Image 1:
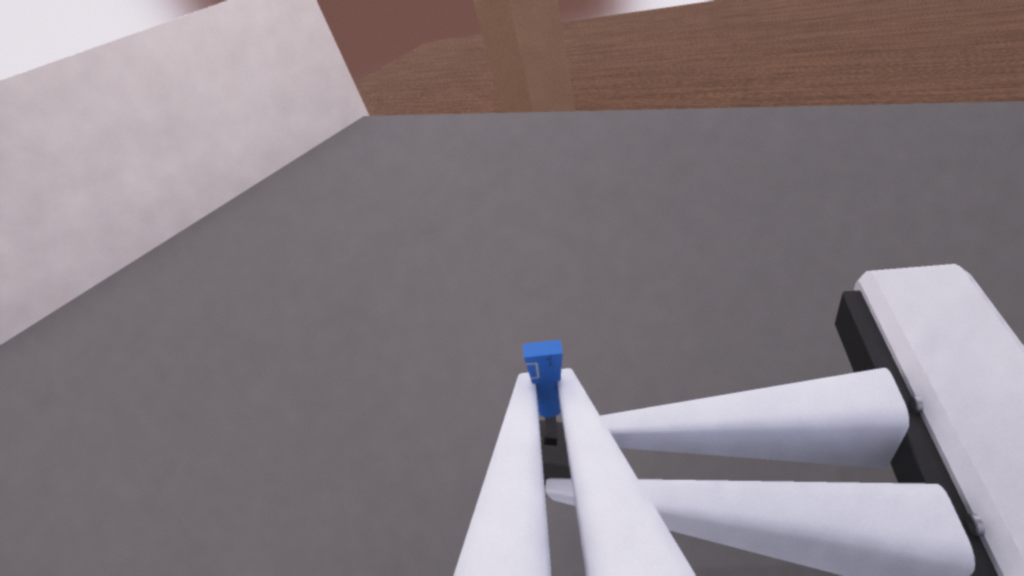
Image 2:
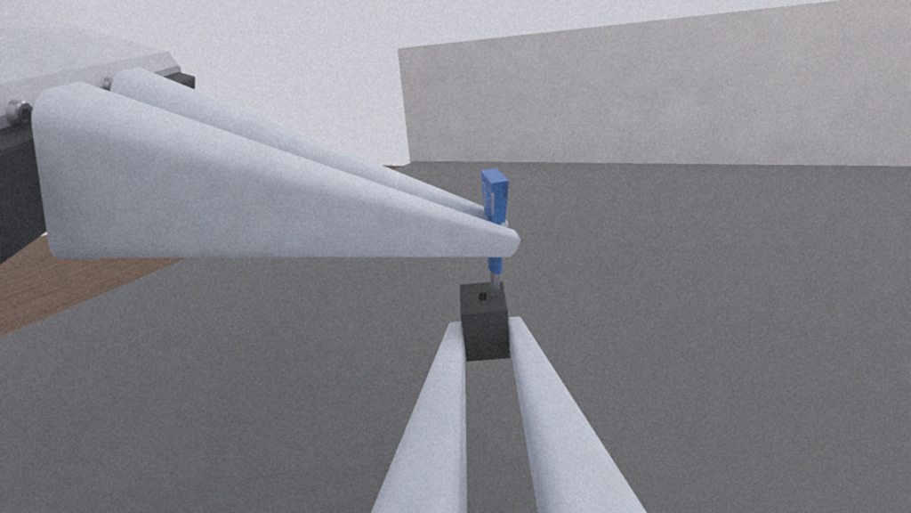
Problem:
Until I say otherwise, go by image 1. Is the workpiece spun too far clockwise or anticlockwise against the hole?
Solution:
anticlockwise
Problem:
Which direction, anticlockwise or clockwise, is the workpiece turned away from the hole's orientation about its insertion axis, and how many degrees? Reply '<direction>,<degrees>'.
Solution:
anticlockwise,13
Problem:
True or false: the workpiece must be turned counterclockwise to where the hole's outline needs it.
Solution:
False
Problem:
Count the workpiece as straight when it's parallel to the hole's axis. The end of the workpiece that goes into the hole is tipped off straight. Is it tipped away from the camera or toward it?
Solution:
toward
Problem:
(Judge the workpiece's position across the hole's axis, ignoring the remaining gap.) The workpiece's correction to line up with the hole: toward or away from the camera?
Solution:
Toward
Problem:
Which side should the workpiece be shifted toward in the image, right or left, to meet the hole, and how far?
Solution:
Left, 1.0 mm
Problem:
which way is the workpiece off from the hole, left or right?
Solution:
right
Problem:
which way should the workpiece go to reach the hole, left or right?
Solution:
left
